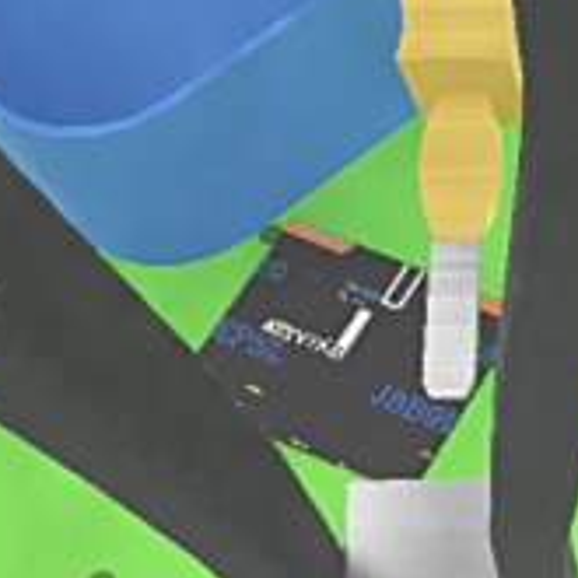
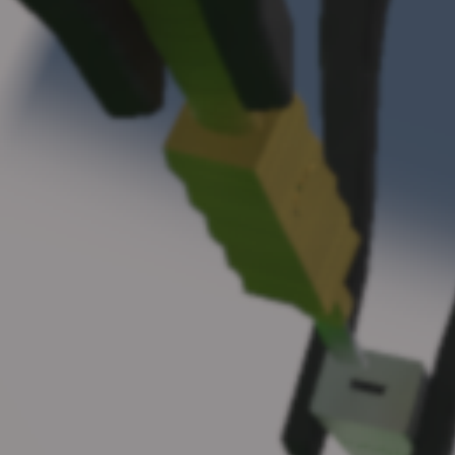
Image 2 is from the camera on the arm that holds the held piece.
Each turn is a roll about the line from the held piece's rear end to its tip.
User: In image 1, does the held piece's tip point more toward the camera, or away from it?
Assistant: Toward
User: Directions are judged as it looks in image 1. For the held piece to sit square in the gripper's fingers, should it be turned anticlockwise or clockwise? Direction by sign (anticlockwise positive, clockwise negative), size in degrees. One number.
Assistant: -21
